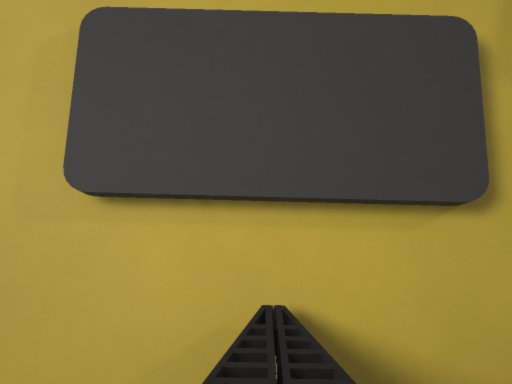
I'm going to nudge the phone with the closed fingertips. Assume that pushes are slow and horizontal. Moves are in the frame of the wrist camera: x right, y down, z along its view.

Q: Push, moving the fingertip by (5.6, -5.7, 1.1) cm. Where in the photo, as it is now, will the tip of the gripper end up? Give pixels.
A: (413, 163)

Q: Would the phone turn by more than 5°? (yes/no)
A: yes

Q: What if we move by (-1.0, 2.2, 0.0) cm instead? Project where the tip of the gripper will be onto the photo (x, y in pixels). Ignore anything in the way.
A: (244, 376)
